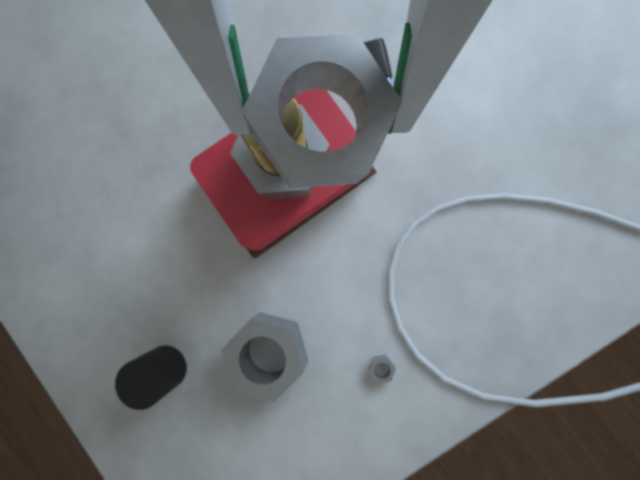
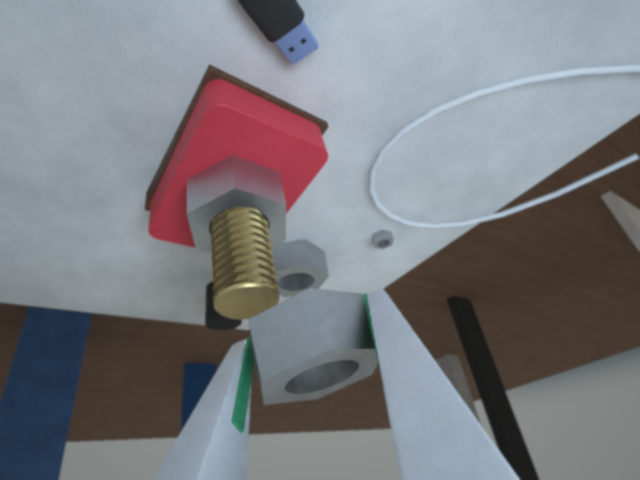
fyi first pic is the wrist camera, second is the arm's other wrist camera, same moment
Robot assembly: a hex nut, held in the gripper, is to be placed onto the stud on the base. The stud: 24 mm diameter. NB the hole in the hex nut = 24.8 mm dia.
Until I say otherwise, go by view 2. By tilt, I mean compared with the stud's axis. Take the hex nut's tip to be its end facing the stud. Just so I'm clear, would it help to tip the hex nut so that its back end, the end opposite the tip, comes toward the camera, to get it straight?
Yes

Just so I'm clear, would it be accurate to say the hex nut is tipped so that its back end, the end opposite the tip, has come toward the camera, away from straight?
No

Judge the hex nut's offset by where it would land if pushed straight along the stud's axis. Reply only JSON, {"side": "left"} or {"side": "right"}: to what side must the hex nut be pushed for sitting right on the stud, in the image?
{"side": "left"}

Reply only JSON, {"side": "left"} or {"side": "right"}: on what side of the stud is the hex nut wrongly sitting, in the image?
{"side": "right"}

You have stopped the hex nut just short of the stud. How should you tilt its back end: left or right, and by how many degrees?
Left, 5.3°

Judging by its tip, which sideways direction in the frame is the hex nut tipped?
Left
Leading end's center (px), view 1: (318, 127)
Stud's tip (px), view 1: (268, 118)
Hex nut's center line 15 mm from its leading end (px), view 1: (321, 112)
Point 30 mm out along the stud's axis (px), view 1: (254, 77)
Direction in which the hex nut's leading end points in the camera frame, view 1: [-0.07, -0.01, 1.00]
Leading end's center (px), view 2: (305, 321)
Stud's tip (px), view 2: (247, 303)
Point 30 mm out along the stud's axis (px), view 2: (255, 386)
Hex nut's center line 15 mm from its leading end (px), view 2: (317, 361)
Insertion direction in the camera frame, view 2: [-0.20, -0.76, 0.62]
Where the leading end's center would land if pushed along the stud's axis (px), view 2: (300, 295)
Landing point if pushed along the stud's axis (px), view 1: (318, 137)

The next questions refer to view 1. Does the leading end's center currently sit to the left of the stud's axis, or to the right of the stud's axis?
Right
